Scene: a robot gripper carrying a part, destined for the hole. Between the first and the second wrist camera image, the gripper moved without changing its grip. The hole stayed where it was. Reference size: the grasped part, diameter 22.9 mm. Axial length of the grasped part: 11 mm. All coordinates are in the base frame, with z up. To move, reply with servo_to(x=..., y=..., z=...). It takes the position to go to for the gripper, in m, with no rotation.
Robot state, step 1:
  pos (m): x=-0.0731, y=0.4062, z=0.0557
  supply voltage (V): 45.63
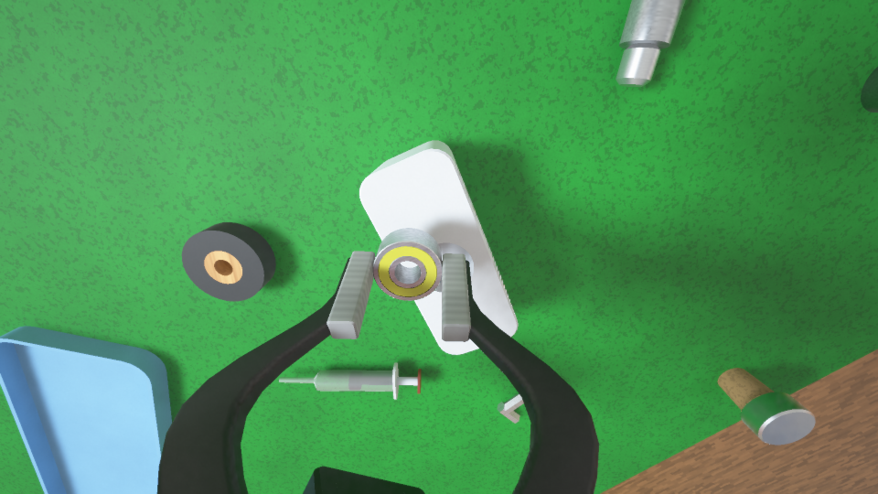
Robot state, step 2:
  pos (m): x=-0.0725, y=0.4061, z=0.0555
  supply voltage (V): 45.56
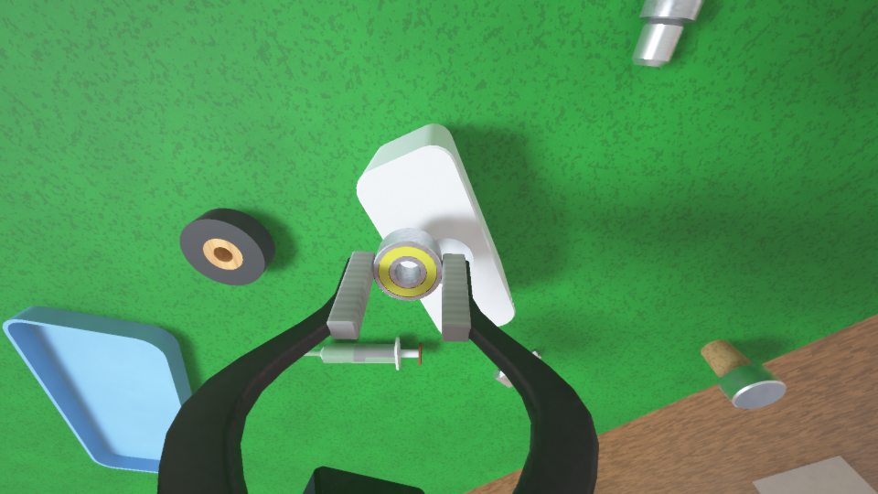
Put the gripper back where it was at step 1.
servo_to(x=-0.0731, y=0.4062, z=0.0557)
